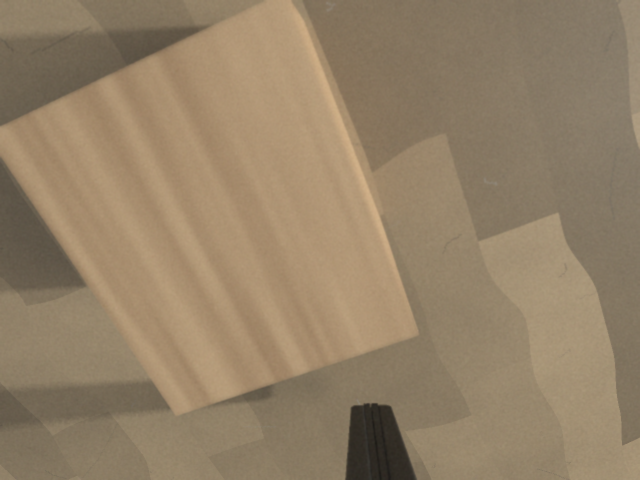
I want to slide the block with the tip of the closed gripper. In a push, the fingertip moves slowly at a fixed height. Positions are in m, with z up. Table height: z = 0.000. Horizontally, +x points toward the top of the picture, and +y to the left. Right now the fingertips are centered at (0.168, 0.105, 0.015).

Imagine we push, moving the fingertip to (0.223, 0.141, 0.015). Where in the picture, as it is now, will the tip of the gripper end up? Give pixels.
(218, 221)

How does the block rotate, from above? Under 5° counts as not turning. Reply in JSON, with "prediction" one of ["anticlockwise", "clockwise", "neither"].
{"prediction": "clockwise"}

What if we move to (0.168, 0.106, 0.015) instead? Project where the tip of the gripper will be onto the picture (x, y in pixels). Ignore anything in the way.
(365, 415)

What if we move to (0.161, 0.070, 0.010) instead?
(493, 423)

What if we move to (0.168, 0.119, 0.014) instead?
(318, 412)
